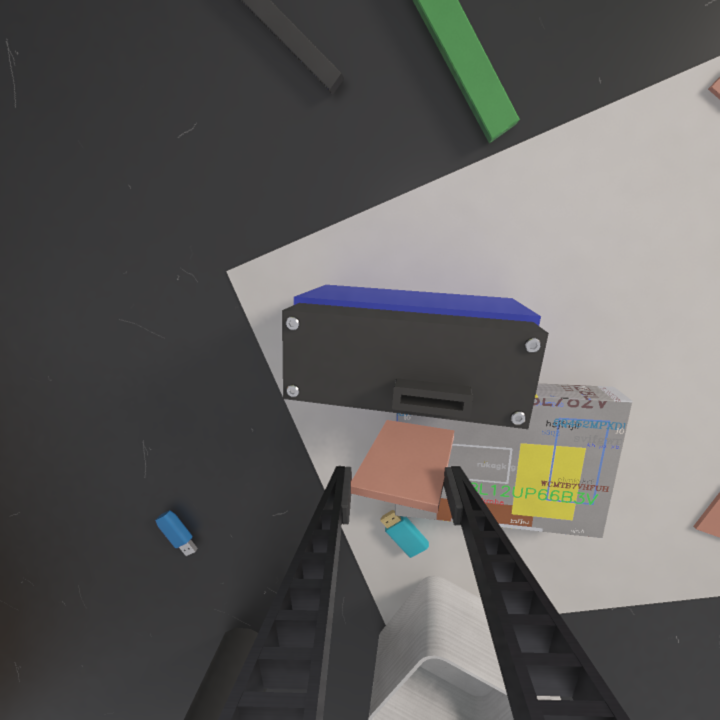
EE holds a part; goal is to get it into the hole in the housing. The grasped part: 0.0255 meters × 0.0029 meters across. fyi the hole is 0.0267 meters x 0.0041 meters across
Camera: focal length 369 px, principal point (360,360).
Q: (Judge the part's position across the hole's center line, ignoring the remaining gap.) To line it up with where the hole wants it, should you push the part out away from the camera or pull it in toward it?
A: Pull in

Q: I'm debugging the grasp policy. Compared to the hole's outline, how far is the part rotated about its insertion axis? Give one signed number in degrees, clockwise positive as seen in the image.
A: -3°

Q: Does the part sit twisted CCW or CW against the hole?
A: It sits twisted 3° CCW.

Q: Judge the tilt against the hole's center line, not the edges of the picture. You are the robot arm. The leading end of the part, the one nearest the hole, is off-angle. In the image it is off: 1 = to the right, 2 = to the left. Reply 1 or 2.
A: 1

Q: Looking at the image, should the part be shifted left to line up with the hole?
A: No

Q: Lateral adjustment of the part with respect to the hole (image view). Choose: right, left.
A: Right

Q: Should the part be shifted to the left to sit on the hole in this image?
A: No

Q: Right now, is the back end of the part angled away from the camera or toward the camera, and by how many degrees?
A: Away from the camera, 2 degrees

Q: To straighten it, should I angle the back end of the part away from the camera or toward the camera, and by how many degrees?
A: Toward the camera, 2 degrees

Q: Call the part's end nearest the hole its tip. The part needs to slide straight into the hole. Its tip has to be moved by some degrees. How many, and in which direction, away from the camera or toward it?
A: 2 degrees, away from the camera.
